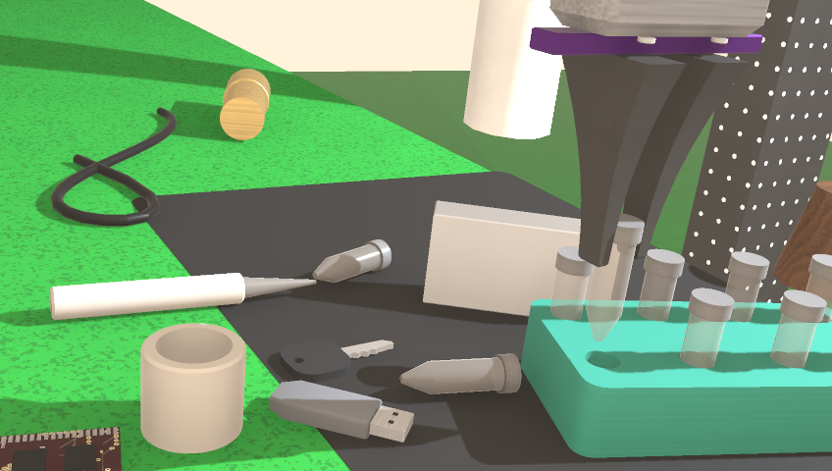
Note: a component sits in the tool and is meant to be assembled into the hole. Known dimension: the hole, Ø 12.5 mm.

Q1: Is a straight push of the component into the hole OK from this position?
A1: No. Move the component 2.8 mm right and 1.2 mm farther from the camera. Then guide it straight in.
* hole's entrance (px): (602, 359)
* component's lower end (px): (597, 339)
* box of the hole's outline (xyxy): [584, 350, 620, 368]
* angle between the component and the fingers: 0 deg
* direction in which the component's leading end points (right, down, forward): [-0.11, 0.93, 0.35]
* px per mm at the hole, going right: 3.0
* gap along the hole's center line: 7.6 mm
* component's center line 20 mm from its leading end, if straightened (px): (608, 286)
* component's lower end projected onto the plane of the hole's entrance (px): (593, 359)
